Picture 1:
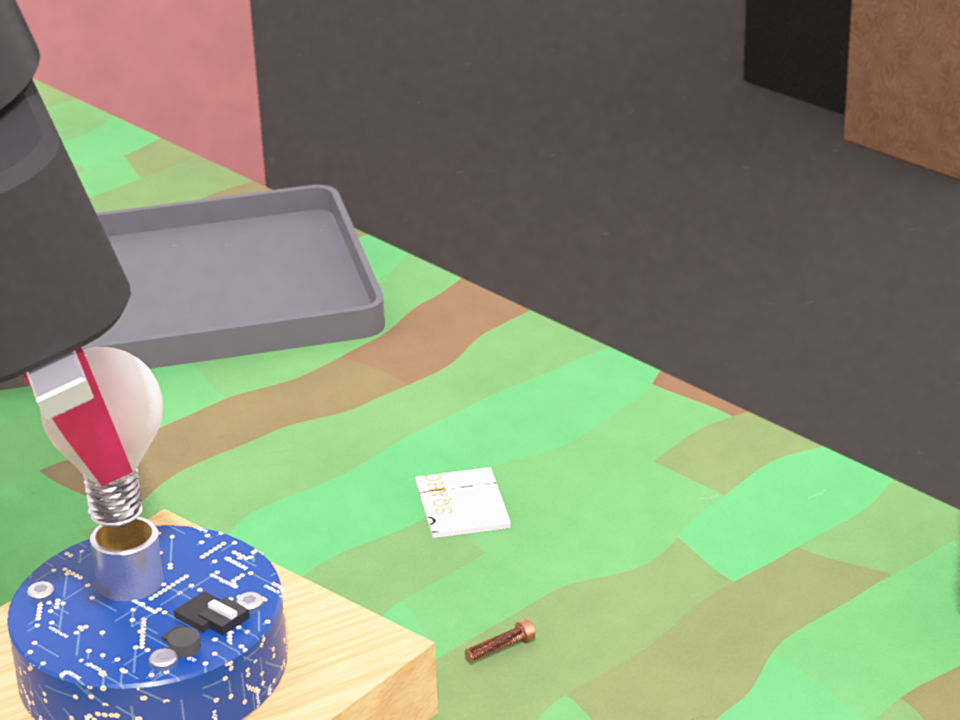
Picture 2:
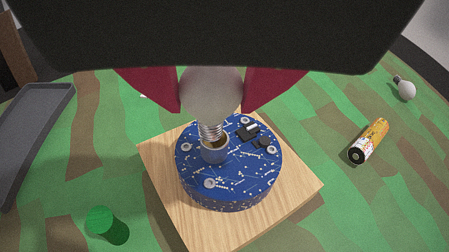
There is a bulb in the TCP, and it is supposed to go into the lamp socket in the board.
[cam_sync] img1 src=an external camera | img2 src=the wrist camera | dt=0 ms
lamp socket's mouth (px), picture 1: (123, 534)
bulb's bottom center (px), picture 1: (116, 512)
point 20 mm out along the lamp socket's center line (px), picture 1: (115, 468)
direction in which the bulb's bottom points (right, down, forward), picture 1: [0.03, 0.87, 0.50]
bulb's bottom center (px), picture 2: (210, 133)
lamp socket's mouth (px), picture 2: (214, 137)
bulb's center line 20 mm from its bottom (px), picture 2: (210, 107)
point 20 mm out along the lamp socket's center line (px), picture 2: (215, 113)
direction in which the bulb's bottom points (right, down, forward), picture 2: [-0.04, 0.66, 0.75]
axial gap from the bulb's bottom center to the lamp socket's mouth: 5.4 mm
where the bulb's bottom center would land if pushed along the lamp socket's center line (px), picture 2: (210, 138)
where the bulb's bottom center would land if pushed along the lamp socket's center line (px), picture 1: (118, 530)
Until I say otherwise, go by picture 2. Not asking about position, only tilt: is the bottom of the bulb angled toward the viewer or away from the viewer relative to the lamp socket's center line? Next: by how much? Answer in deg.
0°
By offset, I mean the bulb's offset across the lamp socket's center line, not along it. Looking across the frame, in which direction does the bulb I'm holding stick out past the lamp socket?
To the left.
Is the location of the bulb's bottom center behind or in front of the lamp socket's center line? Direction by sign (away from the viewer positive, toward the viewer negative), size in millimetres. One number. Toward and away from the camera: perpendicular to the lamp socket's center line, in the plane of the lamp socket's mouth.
-1.0
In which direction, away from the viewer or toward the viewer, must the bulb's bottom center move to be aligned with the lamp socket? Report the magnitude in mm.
1.0 mm away
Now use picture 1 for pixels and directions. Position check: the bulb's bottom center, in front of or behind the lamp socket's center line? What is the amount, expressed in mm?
2.3 mm behind
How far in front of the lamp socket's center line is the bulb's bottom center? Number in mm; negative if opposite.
-2.3
